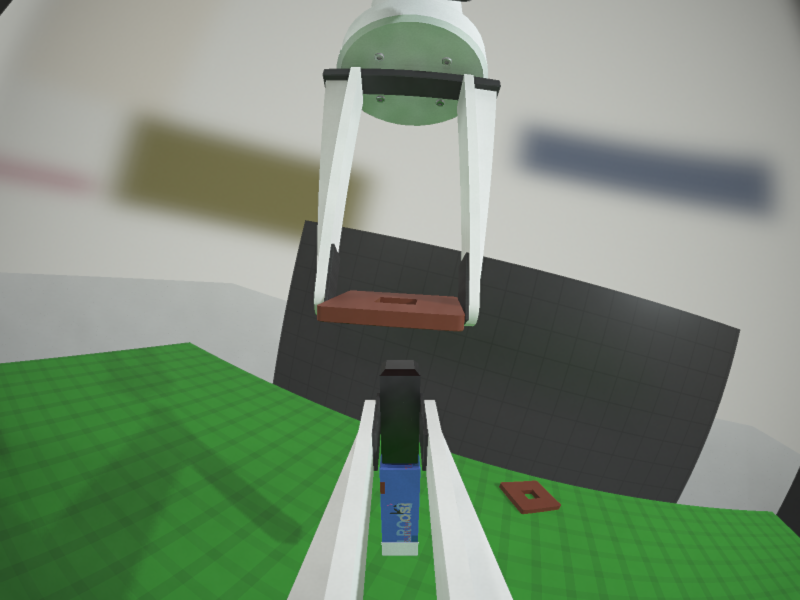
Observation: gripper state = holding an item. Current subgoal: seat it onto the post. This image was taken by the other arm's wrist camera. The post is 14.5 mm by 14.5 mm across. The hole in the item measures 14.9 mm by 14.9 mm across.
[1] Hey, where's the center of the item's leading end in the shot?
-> [396, 314]
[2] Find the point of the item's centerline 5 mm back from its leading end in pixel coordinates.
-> [396, 300]
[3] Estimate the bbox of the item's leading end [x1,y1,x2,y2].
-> [314, 301, 464, 332]
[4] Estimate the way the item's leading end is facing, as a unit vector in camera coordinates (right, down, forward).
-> [-0.05, 0.99, 0.14]
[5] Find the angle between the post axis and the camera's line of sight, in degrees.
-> 72°
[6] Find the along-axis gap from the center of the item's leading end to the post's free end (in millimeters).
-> 18.0 mm
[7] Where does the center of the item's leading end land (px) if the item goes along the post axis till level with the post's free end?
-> [396, 359]
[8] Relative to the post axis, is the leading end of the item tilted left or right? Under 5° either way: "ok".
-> ok
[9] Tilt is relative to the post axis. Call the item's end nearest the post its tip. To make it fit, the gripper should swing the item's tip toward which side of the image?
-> Right
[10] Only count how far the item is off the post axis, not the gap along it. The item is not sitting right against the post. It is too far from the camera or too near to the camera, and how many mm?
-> Too far from the camera, by 5.6 mm.
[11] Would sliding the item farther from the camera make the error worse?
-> Yes
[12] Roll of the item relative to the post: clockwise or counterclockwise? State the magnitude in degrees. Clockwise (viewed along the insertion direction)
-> Clockwise, 6°
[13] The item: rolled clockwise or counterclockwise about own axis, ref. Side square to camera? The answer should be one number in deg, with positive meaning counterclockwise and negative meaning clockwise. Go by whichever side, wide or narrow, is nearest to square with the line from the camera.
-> -6
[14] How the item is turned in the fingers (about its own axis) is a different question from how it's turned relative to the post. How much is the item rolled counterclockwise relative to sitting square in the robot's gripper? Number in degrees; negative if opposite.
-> -6
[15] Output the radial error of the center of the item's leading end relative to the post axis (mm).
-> 5.8 mm
